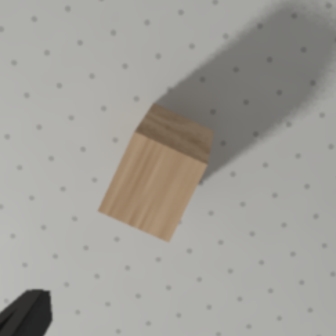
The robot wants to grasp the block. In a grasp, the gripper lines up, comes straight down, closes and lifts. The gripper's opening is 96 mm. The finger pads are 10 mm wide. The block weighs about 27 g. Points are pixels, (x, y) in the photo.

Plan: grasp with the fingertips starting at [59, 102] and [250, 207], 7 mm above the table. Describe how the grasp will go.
It's held firmly, and lifts cleanly.
